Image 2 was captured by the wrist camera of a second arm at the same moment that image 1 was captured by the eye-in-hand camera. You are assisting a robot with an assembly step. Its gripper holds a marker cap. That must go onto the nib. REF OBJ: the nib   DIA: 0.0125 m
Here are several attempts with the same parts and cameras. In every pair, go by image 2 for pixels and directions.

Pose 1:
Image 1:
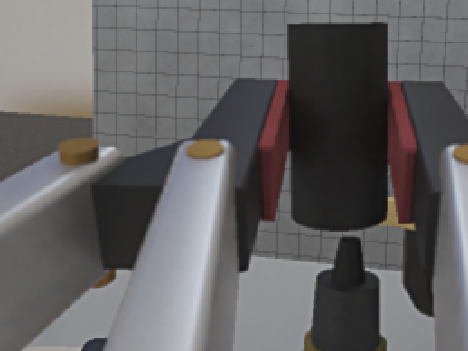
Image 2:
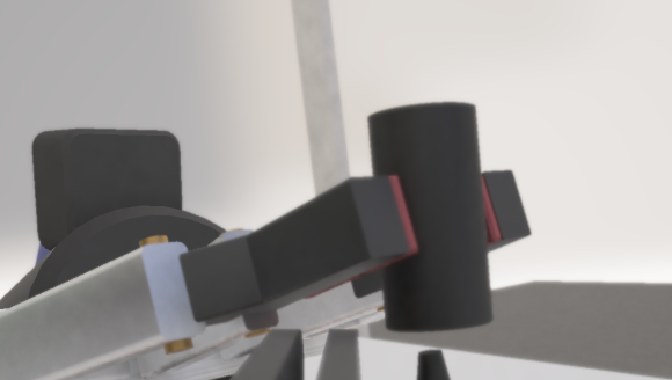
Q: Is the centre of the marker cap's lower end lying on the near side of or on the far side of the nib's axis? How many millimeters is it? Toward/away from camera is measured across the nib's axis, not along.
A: far side, 1.0 mm

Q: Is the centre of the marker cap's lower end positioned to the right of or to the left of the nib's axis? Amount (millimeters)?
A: right, 1.9 mm

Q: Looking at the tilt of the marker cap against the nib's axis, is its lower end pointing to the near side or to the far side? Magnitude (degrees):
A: near side, 3 degrees

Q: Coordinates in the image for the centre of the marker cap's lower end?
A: (439, 325)

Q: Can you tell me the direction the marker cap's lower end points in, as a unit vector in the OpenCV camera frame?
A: [0.09, 1.00, 0.04]

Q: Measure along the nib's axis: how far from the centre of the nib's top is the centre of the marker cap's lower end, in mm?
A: 3.8 mm

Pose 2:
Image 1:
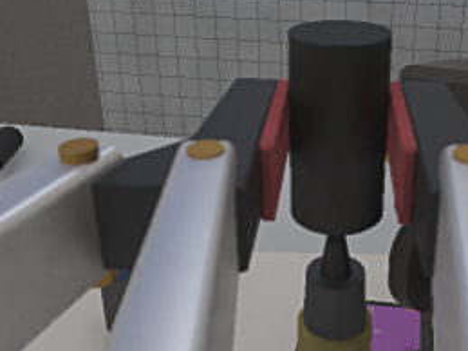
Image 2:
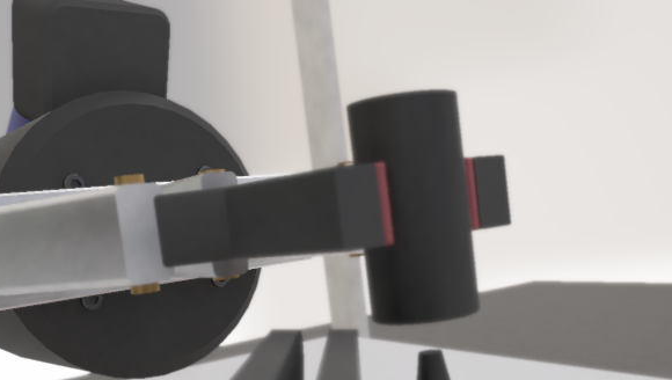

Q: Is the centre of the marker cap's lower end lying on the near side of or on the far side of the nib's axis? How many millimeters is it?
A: 0.0 mm

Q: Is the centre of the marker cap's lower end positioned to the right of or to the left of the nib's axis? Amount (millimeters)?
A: 0.0 mm

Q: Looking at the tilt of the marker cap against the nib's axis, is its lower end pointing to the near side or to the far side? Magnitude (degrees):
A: 0 degrees

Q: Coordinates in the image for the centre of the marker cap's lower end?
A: (425, 315)

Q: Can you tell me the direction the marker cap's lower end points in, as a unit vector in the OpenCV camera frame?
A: [0.12, 0.99, 0.09]

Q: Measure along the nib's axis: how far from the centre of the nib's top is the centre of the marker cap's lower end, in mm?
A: 5.8 mm

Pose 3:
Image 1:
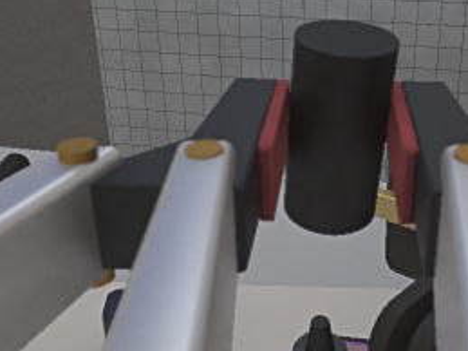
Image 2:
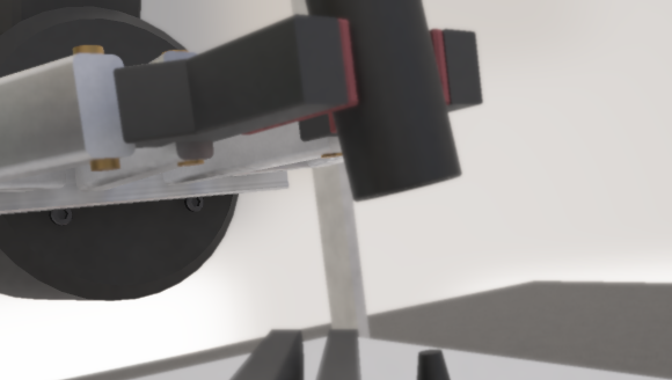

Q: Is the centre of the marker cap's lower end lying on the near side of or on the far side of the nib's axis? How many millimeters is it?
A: near side, 1.6 mm

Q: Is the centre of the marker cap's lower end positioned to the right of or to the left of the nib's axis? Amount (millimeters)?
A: left, 0.5 mm

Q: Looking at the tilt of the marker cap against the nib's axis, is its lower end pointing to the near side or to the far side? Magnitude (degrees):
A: near side, 1 degree

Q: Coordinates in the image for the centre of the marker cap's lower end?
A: (408, 189)

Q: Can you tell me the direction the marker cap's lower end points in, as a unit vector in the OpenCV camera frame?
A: [0.24, 0.97, 0.07]

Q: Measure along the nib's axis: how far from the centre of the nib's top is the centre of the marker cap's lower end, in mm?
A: 25.5 mm

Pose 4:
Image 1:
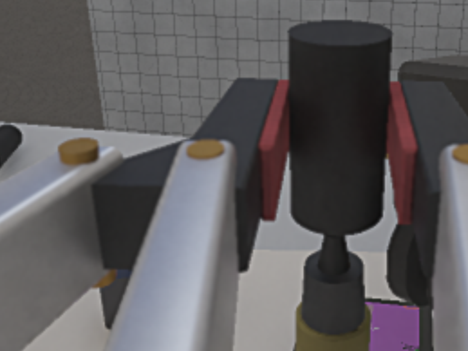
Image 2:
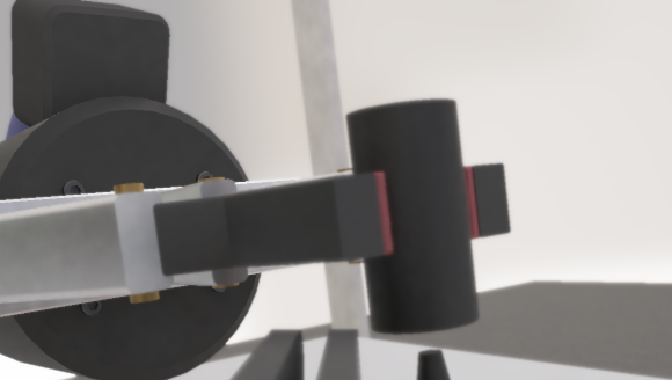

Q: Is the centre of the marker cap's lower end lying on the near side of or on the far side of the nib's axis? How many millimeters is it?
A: near side, 0.2 mm

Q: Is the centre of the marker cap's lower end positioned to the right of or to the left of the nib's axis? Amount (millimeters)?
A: left, 0.2 mm

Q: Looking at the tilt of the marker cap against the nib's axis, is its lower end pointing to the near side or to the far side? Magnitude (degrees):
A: 0 degrees

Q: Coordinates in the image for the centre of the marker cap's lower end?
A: (425, 324)

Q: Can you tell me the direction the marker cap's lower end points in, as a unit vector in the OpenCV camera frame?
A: [0.12, 0.99, 0.09]

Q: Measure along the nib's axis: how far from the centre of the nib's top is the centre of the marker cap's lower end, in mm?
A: 4.4 mm

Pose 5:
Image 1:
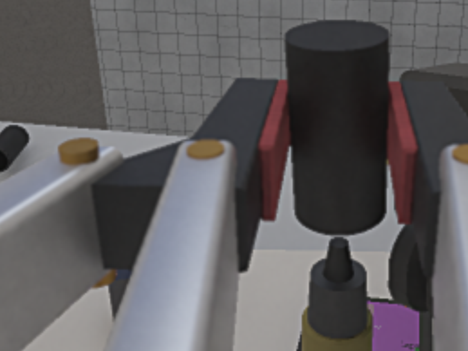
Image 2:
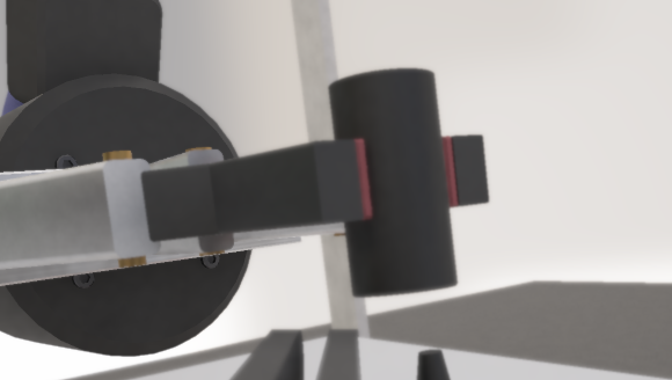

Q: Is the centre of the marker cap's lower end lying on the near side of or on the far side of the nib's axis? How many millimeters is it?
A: far side, 2.7 mm

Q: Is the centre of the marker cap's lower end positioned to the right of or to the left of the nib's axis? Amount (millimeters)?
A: left, 2.8 mm

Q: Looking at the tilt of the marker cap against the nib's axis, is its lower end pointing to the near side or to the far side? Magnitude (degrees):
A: near side, 3 degrees

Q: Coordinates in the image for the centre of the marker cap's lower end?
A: (405, 291)

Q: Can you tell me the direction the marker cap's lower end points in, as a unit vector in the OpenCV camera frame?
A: [0.12, 0.99, 0.04]

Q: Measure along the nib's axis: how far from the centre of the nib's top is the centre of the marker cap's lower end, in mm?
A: 9.6 mm
